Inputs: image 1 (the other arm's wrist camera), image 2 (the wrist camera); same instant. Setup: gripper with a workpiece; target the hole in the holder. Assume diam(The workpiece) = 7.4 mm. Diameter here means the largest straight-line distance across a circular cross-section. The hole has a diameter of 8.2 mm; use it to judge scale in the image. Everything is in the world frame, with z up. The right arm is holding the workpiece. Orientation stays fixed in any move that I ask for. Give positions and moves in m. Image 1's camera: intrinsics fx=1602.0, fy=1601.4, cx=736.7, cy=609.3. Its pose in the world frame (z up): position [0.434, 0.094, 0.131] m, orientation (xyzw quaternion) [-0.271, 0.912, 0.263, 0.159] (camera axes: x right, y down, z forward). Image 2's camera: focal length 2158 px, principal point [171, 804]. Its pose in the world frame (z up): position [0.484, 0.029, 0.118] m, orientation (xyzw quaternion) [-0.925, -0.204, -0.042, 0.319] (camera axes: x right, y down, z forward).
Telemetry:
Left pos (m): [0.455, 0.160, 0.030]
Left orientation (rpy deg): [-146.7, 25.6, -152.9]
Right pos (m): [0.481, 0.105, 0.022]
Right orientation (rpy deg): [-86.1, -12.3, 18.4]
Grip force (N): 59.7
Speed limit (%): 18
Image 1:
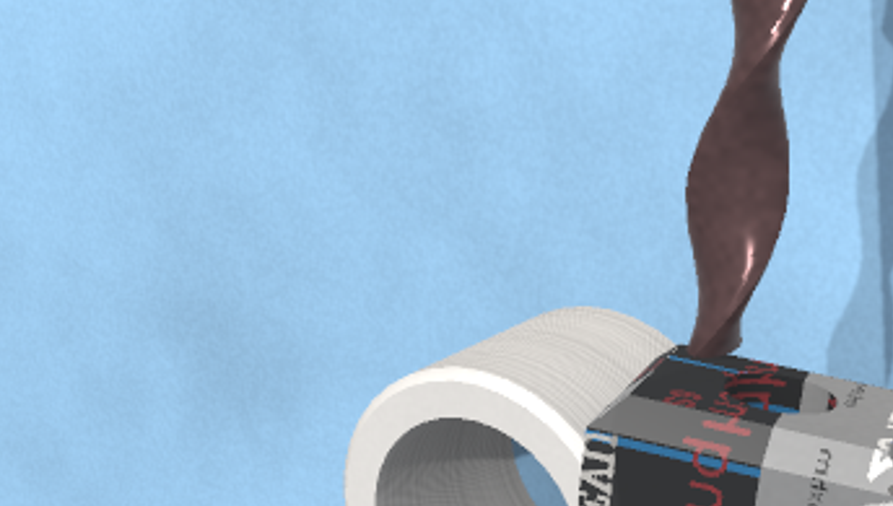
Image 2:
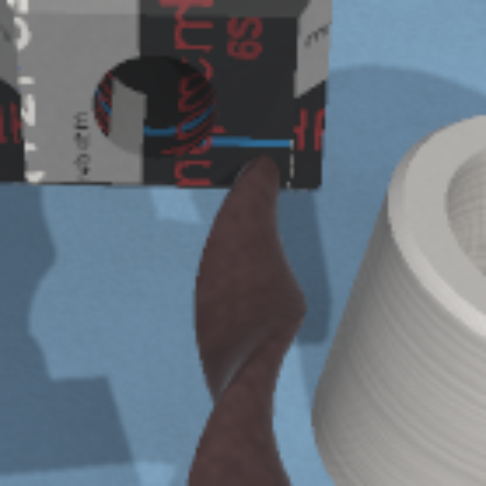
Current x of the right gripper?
0.481 m
